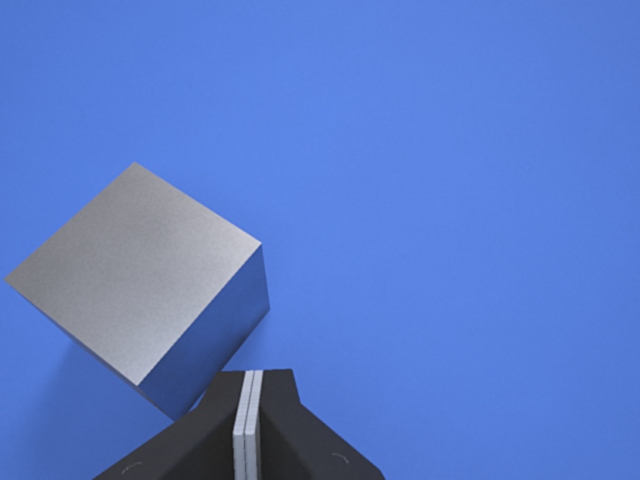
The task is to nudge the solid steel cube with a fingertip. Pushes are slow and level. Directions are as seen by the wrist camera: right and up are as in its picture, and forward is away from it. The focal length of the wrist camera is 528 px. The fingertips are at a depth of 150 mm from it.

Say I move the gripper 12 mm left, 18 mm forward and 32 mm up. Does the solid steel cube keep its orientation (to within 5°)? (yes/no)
no

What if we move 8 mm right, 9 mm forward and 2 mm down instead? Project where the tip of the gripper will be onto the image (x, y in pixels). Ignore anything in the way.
(284, 406)

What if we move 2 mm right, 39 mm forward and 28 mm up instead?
(275, 295)
